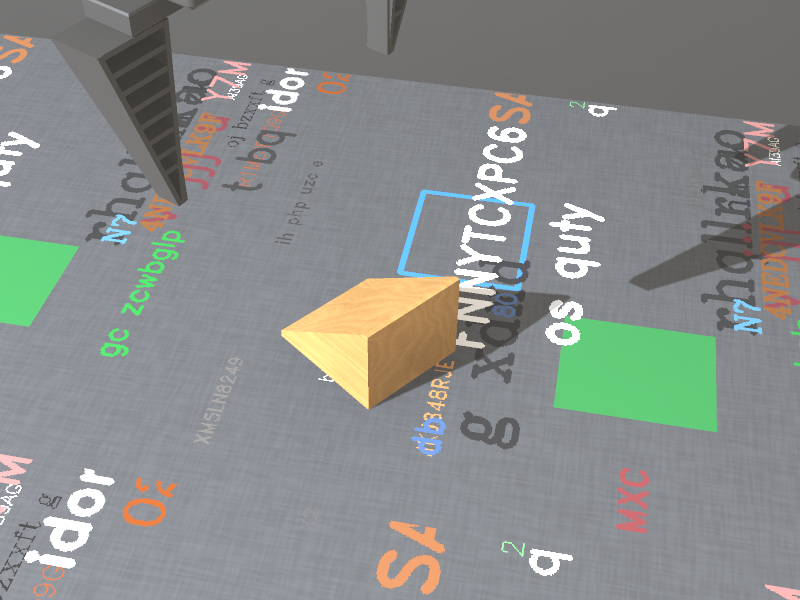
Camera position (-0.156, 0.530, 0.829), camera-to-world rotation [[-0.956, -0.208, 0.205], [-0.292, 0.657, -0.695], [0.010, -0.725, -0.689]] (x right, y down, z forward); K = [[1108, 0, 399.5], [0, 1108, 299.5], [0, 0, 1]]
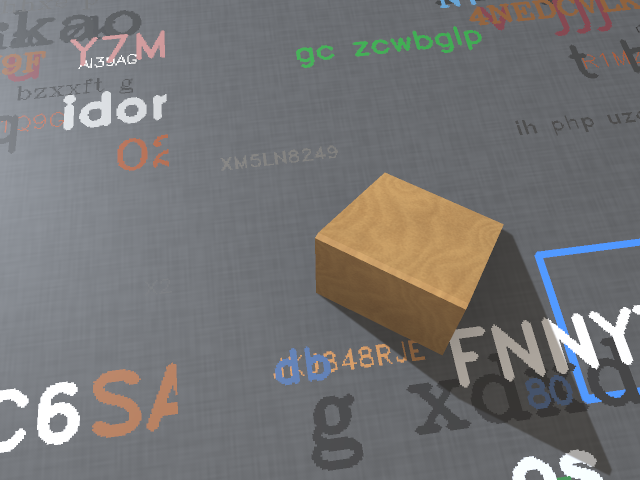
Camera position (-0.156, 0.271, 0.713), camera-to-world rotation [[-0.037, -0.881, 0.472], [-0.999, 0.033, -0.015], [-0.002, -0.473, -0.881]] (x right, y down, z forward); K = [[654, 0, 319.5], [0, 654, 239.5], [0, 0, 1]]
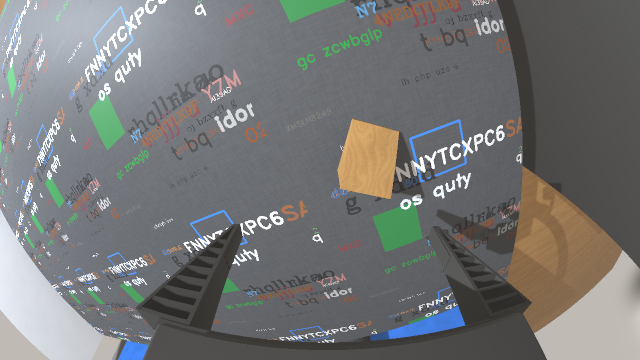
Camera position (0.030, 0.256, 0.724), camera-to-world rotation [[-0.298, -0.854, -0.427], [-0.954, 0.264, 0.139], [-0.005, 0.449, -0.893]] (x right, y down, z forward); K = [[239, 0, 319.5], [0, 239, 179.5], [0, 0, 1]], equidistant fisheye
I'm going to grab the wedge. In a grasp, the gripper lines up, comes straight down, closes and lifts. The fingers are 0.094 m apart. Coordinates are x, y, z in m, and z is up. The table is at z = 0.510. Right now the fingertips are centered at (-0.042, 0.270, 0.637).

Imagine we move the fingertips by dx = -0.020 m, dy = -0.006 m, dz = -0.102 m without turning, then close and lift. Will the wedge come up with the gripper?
Yes

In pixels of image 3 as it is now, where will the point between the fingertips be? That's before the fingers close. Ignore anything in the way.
(344, 174)
